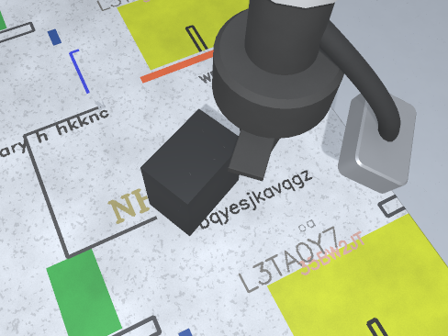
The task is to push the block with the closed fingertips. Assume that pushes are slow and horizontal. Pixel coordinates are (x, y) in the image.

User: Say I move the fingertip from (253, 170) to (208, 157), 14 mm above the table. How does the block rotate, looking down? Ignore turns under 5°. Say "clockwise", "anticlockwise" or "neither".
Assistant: anticlockwise
